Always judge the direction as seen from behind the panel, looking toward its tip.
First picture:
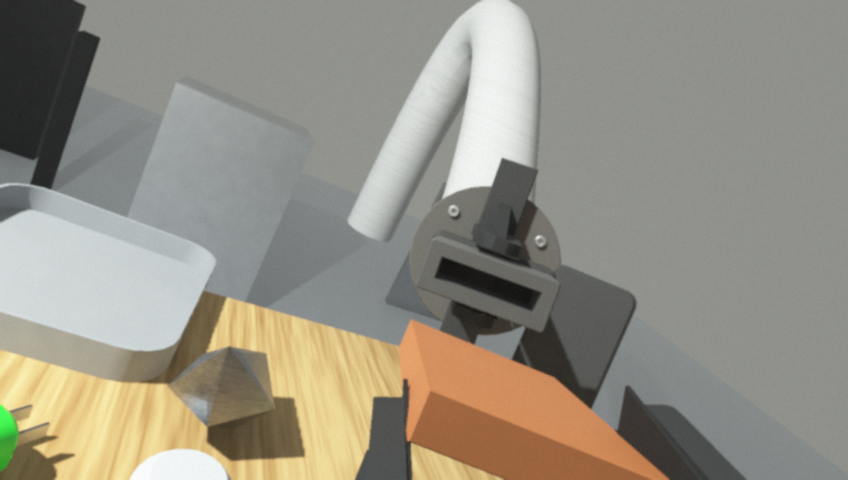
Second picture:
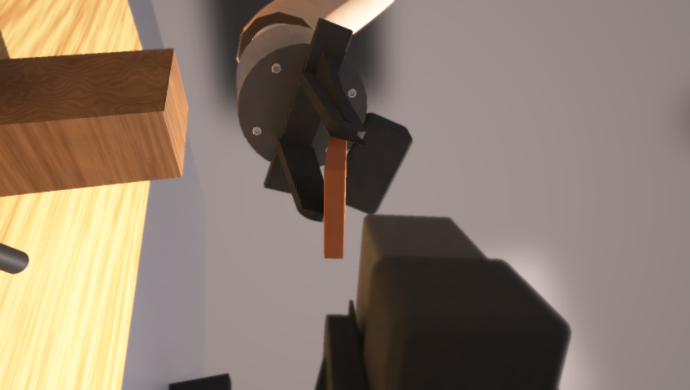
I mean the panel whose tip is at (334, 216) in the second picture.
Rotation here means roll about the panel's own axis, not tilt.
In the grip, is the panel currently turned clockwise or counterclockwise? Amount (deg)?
20° clockwise
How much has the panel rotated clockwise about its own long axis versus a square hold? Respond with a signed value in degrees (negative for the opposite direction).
20
